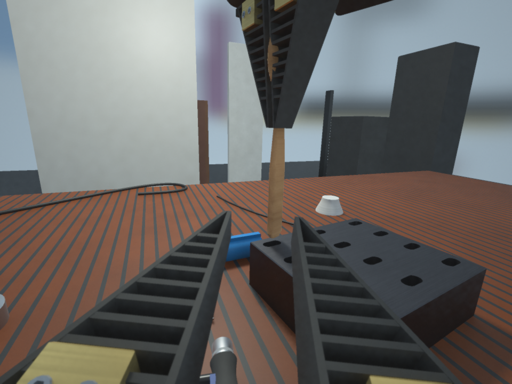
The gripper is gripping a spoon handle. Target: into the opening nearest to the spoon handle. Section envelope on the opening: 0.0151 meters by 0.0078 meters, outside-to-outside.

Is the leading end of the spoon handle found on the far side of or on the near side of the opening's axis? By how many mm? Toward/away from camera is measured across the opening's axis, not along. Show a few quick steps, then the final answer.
Lower end at (274, 236), opening at (272, 243)
Gap along the axis ≈ 4.1 mm
Pushed straight in, it lands at (273, 241)
Its miss has a component of 2.2 px to the far side
Scale that way ≈ 0.57 px/mm
Offset = 2.2 / 0.57 = 3.9 mm
Answer: far side, 3.9 mm
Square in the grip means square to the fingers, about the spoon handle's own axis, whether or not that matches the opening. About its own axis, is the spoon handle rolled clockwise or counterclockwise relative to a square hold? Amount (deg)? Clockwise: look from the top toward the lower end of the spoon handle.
counterclockwise, 16°
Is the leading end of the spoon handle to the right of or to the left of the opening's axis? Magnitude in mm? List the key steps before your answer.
Lower end at (274, 236), opening at (272, 243)
Gap along the axis ≈ 4.1 mm
Pushed straight in, it lands at (273, 241)
Its miss has a component of 1.7 px right
Scale that way ≈ 1.31 px/mm
Offset = 1.7 / 1.31 = 1.3 mm
Answer: right, 1.3 mm
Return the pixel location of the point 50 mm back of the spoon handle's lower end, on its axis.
(277, 172)
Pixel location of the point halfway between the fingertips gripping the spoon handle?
(278, 128)
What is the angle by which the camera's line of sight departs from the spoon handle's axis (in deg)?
66°
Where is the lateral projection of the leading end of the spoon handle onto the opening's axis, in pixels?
(272, 238)
